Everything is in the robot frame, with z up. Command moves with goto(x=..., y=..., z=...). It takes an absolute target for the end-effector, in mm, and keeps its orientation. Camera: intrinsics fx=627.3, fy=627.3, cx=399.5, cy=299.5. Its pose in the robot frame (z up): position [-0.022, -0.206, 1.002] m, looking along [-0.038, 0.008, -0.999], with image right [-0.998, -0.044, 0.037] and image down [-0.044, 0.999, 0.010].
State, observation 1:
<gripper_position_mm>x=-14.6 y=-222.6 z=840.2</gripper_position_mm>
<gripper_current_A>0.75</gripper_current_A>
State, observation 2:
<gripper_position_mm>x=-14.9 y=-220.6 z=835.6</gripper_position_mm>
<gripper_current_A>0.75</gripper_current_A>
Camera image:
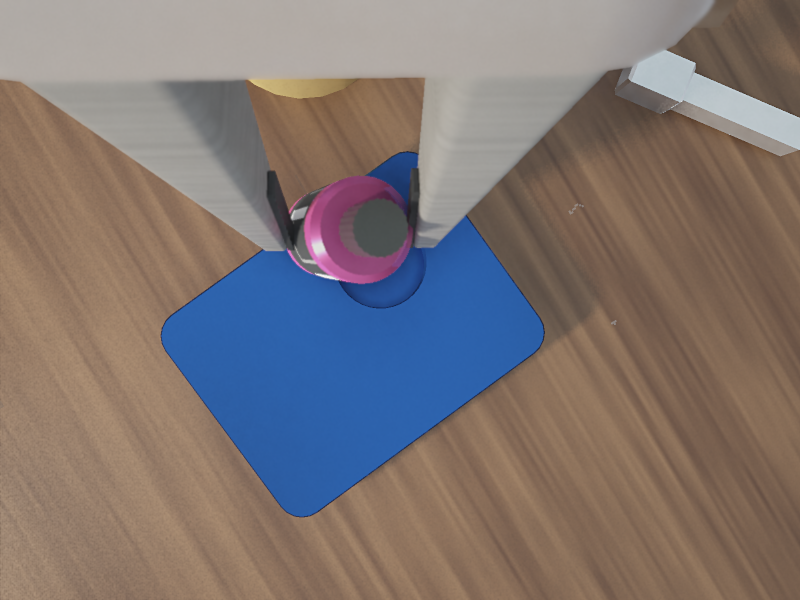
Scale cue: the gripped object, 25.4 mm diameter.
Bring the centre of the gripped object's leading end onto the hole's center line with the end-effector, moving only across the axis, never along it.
goto(x=-31.4, y=-213.0, z=835.6)
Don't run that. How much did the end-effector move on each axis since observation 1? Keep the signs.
x=-0.3 y=2.0 z=-4.6
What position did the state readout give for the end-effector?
x=-14.9 y=-220.6 z=835.6
